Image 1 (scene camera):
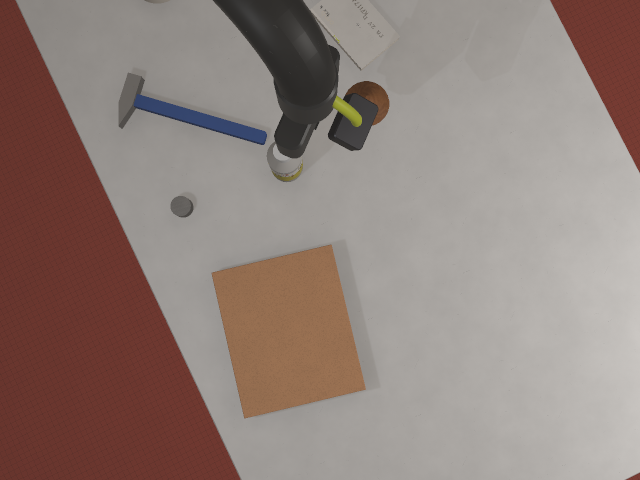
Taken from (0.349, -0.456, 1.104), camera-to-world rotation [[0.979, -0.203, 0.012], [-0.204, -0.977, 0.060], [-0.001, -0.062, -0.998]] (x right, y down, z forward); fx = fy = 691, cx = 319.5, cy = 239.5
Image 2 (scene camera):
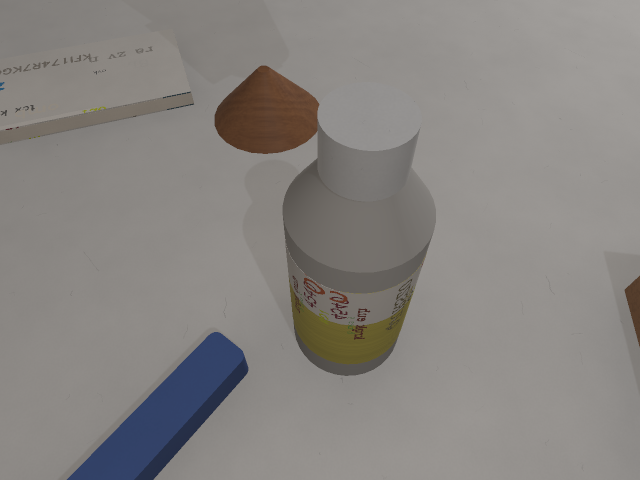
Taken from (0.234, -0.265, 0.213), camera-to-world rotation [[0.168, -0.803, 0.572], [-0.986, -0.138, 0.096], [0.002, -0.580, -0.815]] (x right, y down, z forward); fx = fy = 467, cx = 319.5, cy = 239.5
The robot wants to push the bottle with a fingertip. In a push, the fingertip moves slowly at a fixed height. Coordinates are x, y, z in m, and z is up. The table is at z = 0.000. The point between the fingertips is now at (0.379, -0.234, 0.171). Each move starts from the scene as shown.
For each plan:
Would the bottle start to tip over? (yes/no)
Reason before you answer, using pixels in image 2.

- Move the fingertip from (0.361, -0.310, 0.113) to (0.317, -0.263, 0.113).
Center of mass: (352, 264)
Path: (523, 122) to (359, 208)
The push is 0.113 m up, and the edge of the base is 0.026 m past the center of mass.
Tipping takes table friction over about 0.2, and most tables have more.
Answer: yes

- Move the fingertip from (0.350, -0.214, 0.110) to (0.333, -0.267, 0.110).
Center of mass: (352, 264)
Path: (226, 118) to (378, 176)
The push is 0.110 m up, and the edge of the base is 0.026 m past the center of mass.
Tipping takes table friction over about 0.2, and most tables have more.
Answer: yes
